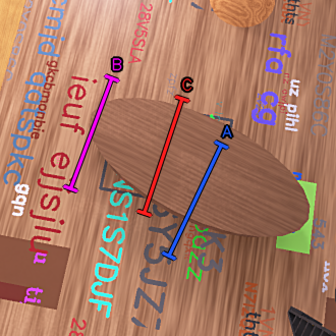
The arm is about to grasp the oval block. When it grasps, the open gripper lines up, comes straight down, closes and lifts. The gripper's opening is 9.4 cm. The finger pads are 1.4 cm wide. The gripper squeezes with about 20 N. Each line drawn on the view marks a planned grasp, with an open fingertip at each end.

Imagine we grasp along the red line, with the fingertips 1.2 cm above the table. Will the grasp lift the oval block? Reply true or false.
true
